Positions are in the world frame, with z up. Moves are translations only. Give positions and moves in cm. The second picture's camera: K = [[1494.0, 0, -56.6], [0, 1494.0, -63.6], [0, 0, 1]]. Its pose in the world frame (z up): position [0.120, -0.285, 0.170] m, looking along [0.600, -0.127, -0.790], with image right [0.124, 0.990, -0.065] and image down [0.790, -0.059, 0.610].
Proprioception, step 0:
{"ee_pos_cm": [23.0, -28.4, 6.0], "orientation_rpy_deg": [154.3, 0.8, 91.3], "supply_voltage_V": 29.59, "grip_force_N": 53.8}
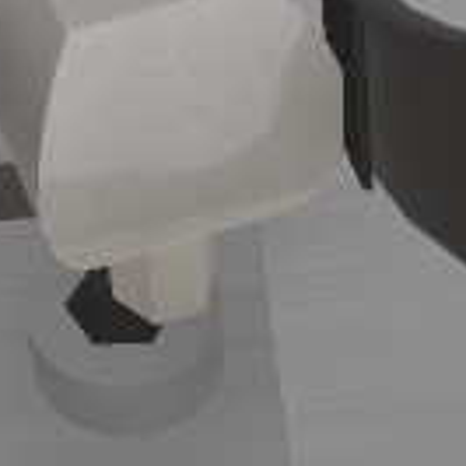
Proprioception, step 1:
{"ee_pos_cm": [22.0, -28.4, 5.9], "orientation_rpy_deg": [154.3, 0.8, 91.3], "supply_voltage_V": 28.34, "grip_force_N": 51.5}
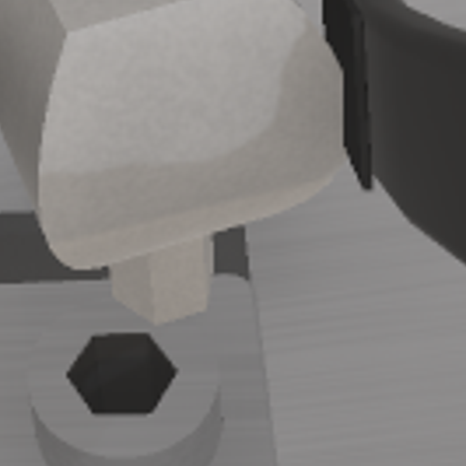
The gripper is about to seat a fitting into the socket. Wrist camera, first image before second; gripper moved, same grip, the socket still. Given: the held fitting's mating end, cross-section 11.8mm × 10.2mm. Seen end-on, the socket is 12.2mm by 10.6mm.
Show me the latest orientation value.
[154.3, 0.8, 91.3]

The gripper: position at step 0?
[23.0, -28.4, 6.0]

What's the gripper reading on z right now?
5.9 cm
